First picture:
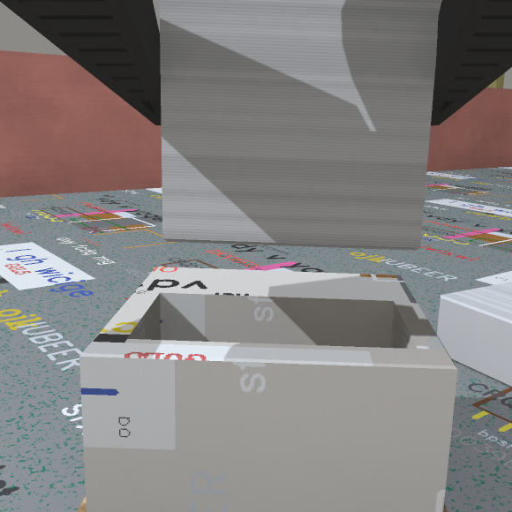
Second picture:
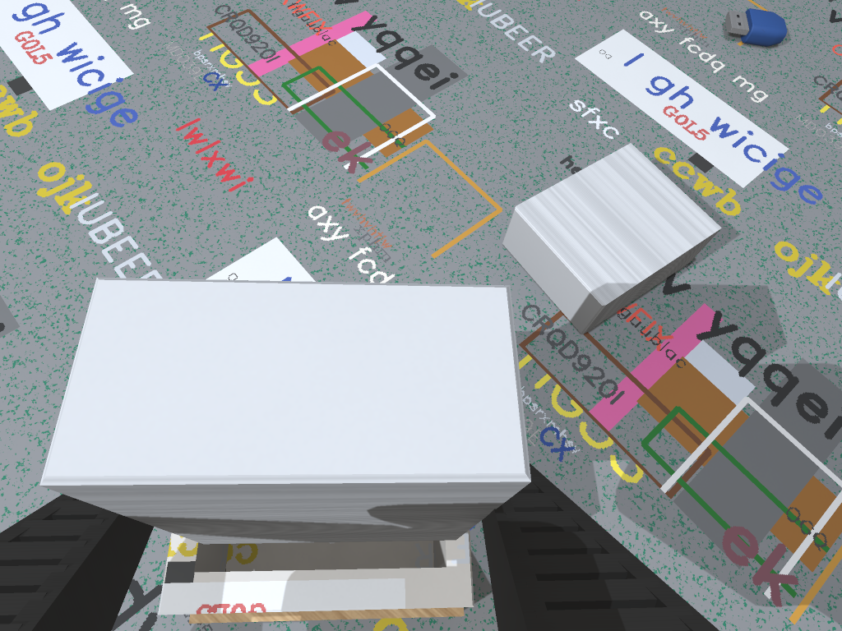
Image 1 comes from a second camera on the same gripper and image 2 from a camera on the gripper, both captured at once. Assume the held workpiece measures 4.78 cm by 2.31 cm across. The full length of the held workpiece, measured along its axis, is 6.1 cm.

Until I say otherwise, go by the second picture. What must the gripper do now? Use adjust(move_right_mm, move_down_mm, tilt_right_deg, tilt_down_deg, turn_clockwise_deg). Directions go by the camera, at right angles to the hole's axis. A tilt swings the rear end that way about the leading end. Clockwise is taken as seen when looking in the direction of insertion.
adjust(-3.0, 0.8, 0, 0, 0)
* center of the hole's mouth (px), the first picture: (274, 317)
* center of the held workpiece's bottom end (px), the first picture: (292, 234)
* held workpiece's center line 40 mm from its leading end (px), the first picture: (299, 26)
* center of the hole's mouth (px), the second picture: (326, 499)
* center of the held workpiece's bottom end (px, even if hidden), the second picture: (334, 481)
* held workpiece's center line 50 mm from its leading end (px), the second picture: (310, 402)
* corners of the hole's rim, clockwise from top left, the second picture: (213, 436), (441, 435), (446, 567), (194, 572)
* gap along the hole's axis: 18 mm
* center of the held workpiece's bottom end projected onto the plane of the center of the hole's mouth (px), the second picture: (339, 496)
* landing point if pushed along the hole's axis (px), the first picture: (289, 317)
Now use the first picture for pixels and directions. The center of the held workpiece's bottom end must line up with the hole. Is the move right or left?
left
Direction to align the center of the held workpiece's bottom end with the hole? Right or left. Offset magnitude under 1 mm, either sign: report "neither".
left
